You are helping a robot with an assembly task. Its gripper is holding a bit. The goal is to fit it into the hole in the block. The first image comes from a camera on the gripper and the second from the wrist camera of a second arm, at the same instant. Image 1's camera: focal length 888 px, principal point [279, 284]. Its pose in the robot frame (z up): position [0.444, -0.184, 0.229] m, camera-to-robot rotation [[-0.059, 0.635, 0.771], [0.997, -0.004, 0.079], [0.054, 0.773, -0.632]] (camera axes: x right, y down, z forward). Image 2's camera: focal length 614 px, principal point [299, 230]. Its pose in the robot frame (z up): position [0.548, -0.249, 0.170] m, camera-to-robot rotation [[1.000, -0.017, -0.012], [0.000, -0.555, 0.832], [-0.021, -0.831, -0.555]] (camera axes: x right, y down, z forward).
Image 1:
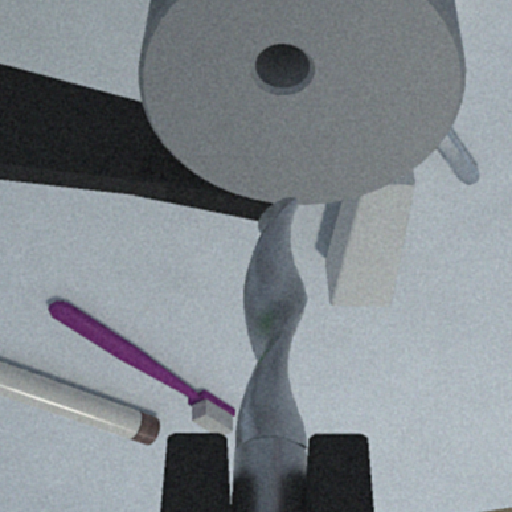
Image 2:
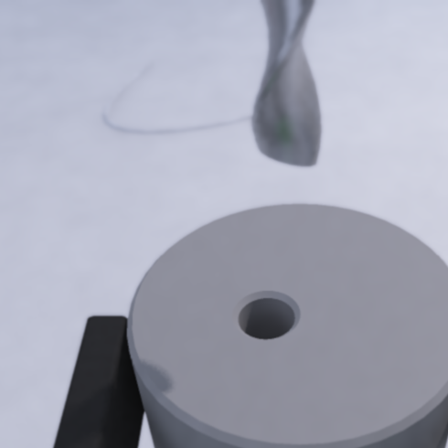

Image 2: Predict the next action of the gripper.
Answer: Move the bit 3.9 mm left. Then guide it straight in.
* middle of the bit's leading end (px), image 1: [277, 214]
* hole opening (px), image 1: [282, 69]
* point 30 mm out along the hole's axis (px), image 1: [278, 192]
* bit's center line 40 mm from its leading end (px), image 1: [271, 440]
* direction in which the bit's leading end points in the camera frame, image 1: [0.02, -0.78, 0.62]
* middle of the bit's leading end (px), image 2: [287, 155]
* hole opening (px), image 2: [266, 314]
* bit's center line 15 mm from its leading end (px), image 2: [285, 49]
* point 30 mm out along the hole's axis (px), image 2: [259, 162]
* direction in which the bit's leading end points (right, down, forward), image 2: [0.00, 0.79, 0.61]
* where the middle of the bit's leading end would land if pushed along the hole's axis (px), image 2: [289, 313]
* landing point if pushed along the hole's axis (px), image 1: [281, 87]
